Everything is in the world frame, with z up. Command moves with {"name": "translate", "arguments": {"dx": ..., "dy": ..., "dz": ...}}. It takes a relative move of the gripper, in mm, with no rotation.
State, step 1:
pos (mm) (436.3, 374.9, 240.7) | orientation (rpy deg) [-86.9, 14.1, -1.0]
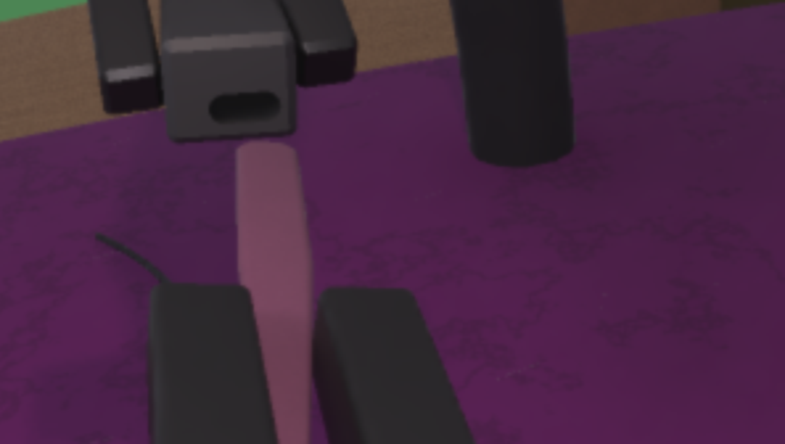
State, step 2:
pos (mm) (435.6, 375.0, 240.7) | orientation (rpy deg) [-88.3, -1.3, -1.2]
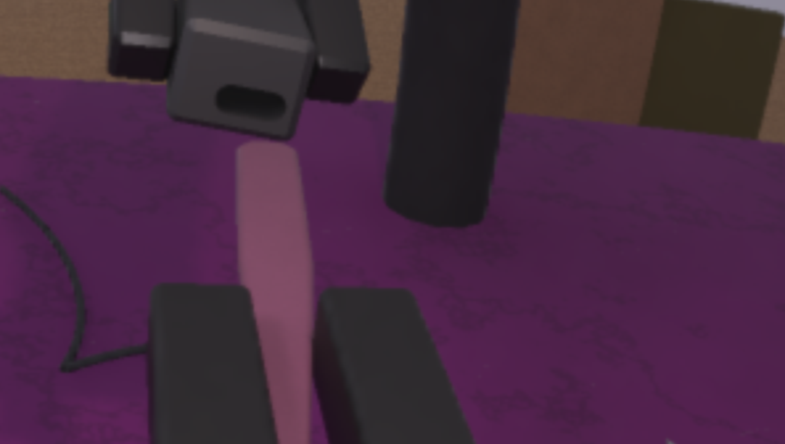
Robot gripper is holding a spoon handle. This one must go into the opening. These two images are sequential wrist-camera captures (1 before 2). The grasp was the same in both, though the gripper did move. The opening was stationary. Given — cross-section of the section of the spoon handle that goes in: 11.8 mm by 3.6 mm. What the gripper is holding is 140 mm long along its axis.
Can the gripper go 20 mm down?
{"name": "translate", "arguments": {"dx": 0.0, "dy": 0.0, "dz": -20.0}}
